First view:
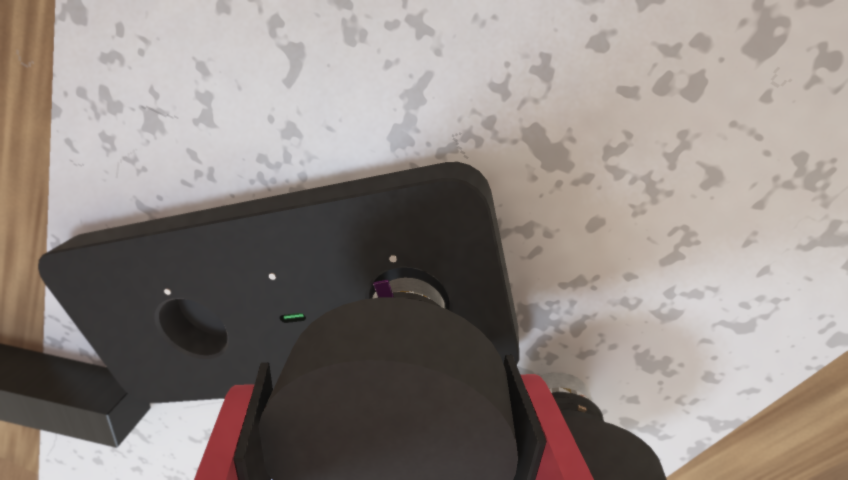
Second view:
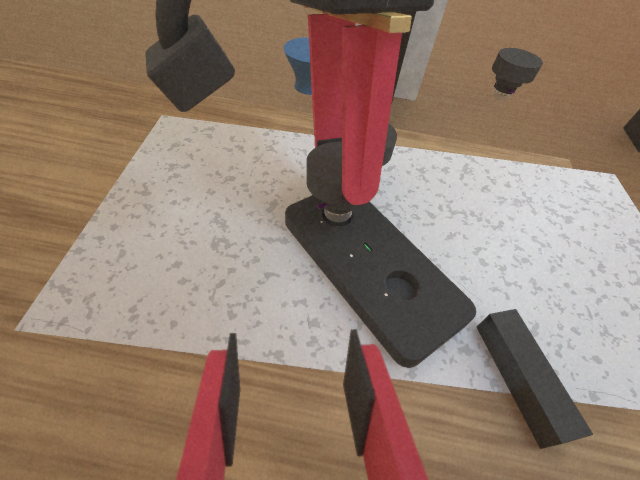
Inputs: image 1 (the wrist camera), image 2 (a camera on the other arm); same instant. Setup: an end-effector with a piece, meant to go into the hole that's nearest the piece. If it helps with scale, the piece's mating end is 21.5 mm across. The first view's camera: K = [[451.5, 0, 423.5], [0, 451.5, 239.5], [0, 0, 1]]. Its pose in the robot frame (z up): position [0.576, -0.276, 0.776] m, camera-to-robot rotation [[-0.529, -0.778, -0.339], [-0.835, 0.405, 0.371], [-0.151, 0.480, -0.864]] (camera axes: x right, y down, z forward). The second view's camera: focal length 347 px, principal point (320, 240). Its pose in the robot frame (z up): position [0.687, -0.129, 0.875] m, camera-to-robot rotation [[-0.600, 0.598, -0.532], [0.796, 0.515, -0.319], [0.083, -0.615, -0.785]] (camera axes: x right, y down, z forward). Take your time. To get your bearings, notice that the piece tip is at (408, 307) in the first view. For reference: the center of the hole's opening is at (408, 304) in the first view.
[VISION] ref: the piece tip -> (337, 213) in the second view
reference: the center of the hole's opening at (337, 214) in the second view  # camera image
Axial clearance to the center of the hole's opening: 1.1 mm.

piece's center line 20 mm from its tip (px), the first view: (401, 355)
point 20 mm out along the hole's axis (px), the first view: (393, 352)
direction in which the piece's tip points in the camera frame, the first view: [0.06, -0.46, 0.88]
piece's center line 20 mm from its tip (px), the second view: (339, 193)
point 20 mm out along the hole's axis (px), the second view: (340, 196)
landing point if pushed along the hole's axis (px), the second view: (337, 214)
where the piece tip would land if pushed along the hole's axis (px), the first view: (408, 305)
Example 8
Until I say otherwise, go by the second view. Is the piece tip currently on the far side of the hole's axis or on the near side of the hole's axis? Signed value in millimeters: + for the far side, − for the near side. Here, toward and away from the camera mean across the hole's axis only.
0.3
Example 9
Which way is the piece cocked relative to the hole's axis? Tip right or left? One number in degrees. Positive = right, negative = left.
4
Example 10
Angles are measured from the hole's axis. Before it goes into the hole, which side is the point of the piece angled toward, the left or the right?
It's angled toward the right.
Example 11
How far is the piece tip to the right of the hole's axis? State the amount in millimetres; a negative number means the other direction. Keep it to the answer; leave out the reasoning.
0.2
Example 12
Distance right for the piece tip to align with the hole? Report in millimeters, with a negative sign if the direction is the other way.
-0.2
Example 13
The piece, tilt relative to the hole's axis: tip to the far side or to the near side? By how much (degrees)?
4° to the near side
